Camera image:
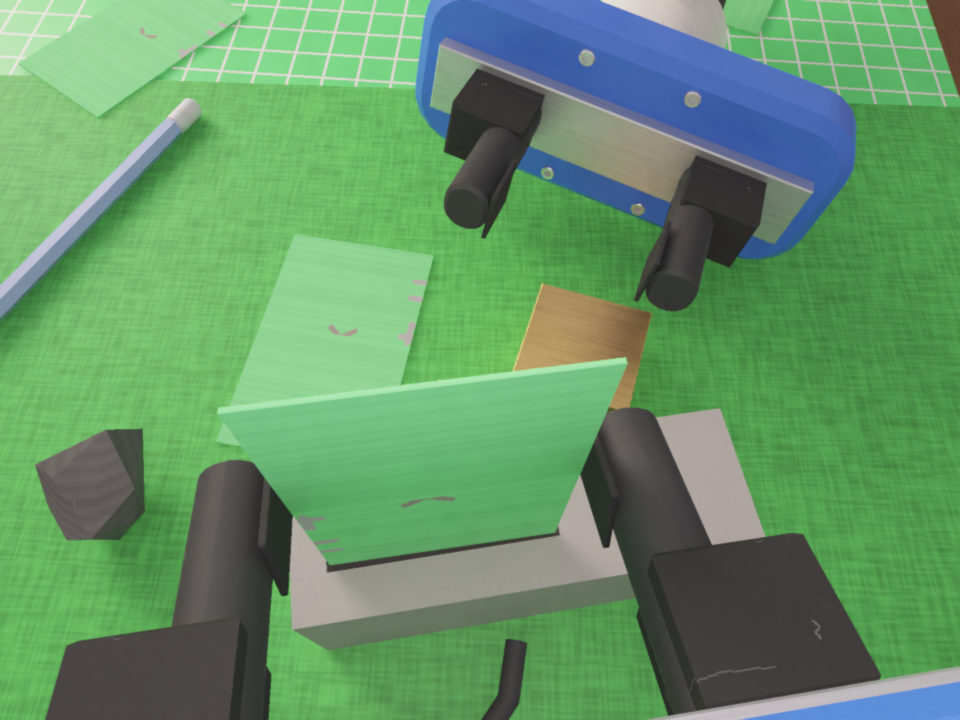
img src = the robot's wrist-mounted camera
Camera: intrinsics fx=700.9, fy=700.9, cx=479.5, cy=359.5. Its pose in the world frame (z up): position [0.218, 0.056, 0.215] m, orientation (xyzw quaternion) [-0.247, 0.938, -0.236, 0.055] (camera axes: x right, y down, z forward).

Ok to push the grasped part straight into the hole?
Yes. It's lined up and straight, so push it straight in.
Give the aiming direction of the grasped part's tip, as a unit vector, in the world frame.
[0.00, 0.01, -1.00]
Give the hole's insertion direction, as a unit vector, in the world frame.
[0.00, 0.00, -1.00]
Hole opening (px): (444, 547)
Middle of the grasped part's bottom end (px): (443, 547)
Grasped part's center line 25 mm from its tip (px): (440, 517)
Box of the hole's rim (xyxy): [325, 523, 560, 572]
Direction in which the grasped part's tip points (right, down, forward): [-0.02, 0.48, 0.88]
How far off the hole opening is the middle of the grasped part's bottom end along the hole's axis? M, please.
Unclear from nearly end-on: probably 0.0000 to 0.0120 m. A side view would help.
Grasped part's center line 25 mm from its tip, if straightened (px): (440, 518)
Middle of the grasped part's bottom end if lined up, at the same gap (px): (444, 547)
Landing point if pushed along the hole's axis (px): (443, 547)
